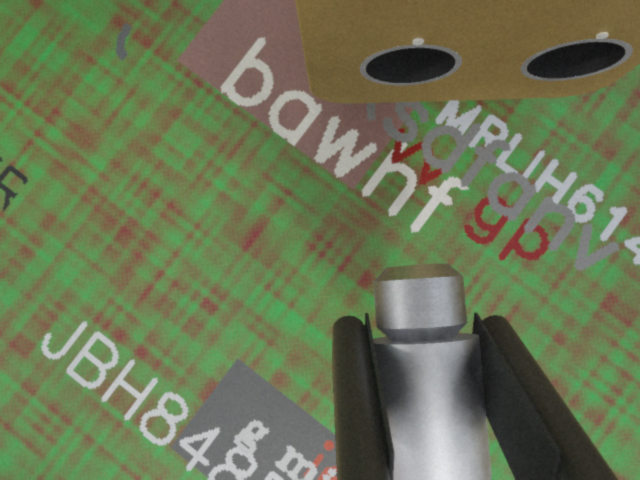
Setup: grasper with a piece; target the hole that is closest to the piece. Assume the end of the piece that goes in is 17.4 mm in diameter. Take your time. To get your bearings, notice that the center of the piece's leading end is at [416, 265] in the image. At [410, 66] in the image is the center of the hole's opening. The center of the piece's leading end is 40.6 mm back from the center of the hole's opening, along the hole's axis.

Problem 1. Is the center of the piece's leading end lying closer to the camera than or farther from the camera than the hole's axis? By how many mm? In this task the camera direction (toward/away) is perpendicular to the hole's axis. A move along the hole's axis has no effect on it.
0.9 mm closer

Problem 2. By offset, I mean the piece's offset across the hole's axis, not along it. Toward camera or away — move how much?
0.9 mm away from the camera.

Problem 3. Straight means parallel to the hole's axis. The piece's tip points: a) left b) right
a

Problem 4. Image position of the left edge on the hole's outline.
[365, 70]

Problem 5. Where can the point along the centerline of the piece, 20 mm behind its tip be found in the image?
[424, 369]

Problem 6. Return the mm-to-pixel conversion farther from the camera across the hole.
1.9

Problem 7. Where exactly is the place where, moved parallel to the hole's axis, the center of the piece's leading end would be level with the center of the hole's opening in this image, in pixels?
[410, 65]

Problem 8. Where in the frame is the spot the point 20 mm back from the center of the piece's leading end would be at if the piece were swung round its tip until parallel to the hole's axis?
[419, 369]
